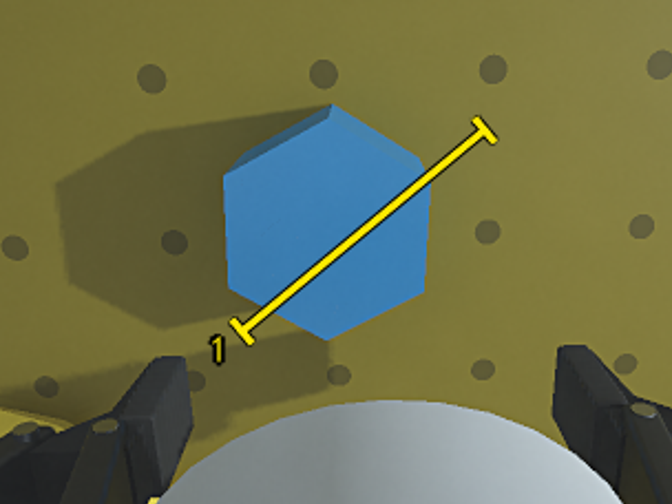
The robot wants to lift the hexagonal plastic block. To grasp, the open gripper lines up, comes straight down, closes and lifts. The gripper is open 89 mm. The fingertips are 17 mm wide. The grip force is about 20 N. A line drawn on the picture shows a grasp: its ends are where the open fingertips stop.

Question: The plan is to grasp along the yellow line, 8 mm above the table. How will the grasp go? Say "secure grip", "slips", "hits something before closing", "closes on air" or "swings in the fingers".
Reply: secure grip
